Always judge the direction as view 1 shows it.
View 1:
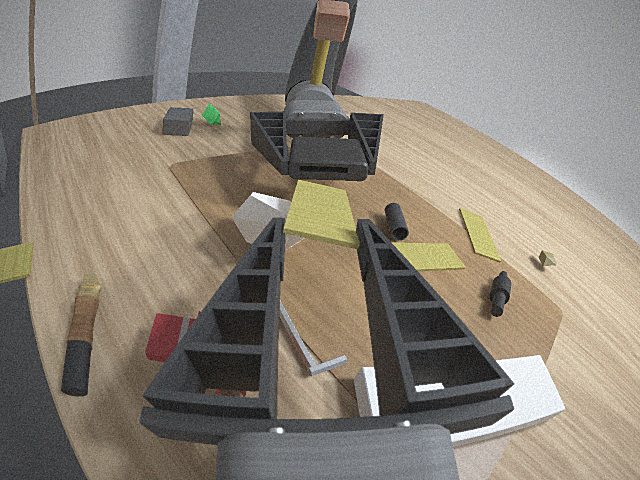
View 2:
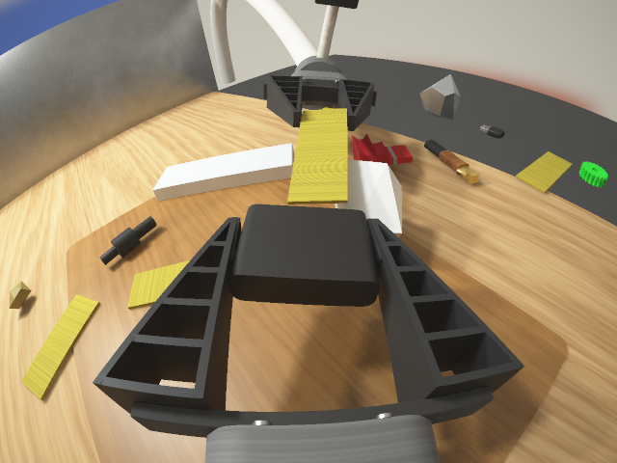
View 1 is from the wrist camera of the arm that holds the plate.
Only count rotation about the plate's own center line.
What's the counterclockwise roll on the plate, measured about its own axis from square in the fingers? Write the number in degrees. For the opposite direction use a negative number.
-11

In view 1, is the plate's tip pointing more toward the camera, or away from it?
Away

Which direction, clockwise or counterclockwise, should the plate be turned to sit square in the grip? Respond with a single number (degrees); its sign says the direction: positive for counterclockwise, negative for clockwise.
11

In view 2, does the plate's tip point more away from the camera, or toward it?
Toward
